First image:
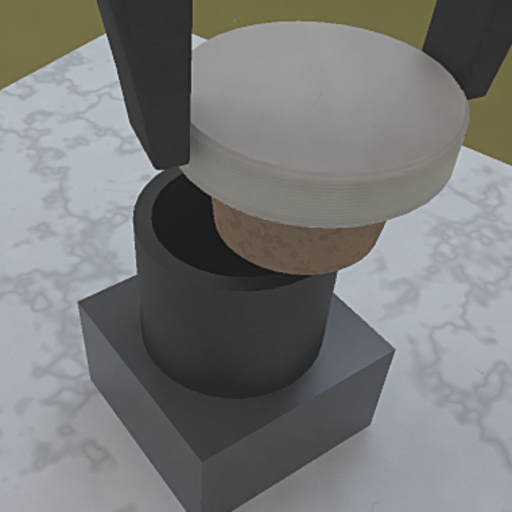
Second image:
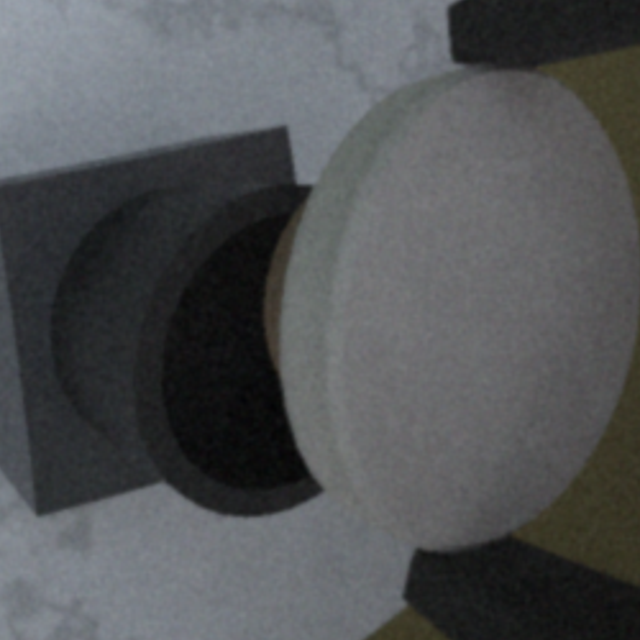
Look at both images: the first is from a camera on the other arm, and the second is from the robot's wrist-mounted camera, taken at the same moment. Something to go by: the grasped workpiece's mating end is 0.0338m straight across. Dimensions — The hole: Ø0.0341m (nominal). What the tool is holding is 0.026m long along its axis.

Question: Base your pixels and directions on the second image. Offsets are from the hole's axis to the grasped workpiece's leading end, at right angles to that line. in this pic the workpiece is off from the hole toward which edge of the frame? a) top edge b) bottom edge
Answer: a

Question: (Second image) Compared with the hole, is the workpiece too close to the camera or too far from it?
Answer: Too far

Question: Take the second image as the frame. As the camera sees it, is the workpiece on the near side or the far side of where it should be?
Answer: the far side

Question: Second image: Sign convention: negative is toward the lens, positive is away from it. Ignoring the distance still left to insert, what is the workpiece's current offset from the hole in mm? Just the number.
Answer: 7.2
